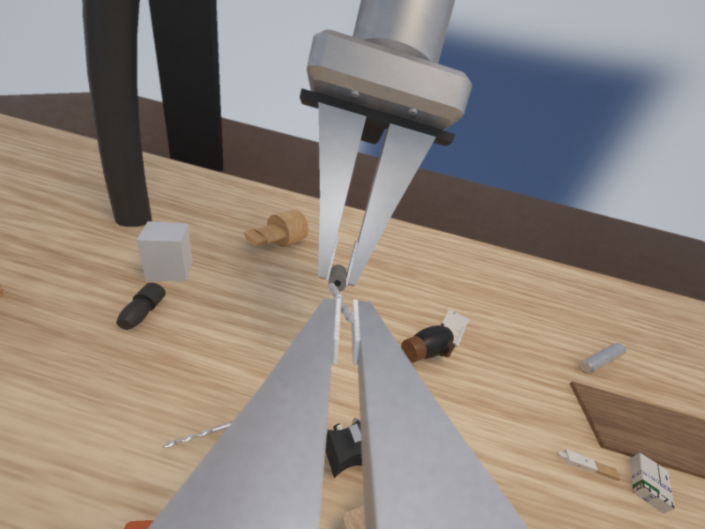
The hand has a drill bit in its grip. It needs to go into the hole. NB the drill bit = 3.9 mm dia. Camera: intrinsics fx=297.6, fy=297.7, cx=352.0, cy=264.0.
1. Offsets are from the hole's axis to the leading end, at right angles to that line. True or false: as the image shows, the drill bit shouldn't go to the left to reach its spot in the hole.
True
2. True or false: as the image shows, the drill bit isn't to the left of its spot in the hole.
False
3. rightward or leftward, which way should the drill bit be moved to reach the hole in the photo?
rightward
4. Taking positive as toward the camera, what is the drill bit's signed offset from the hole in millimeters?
+8.8 mm
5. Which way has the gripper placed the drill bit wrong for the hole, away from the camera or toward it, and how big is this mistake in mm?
Toward the camera, 8.8 mm.
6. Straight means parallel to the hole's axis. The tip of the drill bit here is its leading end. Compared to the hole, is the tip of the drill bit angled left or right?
Left.
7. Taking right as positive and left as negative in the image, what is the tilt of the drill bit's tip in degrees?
-11°
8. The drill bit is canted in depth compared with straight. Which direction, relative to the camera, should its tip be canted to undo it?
Toward the camera
